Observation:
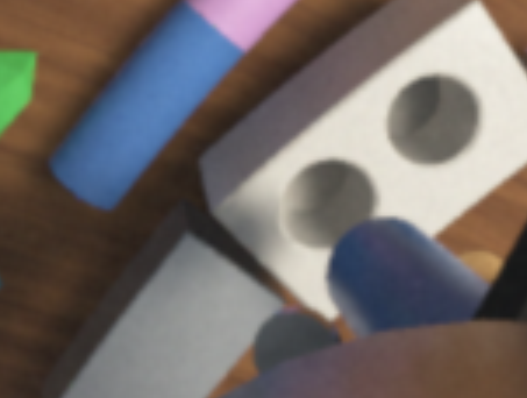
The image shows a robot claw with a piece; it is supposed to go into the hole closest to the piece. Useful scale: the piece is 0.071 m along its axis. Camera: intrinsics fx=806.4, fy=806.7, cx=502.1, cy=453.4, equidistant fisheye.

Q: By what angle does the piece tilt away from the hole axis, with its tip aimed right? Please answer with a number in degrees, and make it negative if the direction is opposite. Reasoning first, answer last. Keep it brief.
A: Tip at (380, 271)
20 mm back along its center line: (419, 312)
If it were straight, that would be at (414, 321)
The difference has a component of 5.2 px right
At about 6.06 px/mm, that's 5.2 / 6.06 = 0.9 mm
Its rear end leans asin(0.9 / 20) = 3° that way, so its tip points left
Answer: -3
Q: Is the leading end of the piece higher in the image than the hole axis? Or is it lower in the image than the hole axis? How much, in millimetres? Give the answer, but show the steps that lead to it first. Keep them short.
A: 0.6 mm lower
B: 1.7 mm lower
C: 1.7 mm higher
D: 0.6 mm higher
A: Tip at (380, 271), hole at (328, 206)
Gap along the axis ≈ 40.0 mm
Pushed straight in, it lands at (332, 198)
Its miss has a component of 7.1 px toward the top of the picture
Scale that way ≈ 4.12 px/mm
Offset = 7.1 / 4.12 = 1.7 mm
Answer: C
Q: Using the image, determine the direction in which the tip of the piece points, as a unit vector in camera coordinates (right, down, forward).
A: [-0.43, -0.51, 0.74]
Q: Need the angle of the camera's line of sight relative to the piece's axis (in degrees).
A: 27 degrees
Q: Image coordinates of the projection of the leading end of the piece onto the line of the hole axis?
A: (375, 280)
